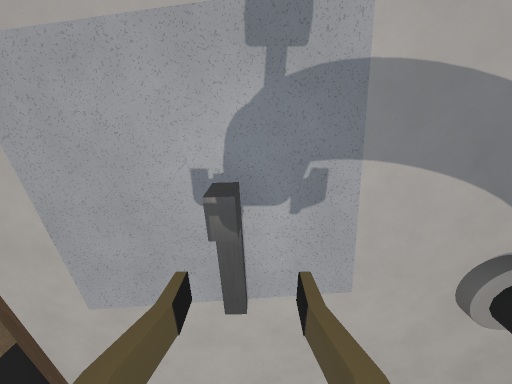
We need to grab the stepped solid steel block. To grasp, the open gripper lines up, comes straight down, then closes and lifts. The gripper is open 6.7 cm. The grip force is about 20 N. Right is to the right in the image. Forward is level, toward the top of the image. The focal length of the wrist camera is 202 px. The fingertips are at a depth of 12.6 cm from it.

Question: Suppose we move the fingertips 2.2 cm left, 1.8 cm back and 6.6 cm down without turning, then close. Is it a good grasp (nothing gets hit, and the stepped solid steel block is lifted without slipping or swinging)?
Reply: No

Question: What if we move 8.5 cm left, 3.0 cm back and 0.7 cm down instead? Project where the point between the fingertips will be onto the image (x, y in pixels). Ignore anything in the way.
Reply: [126, 309]

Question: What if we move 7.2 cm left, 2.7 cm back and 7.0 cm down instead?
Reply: [177, 251]

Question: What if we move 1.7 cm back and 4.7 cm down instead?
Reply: [247, 258]
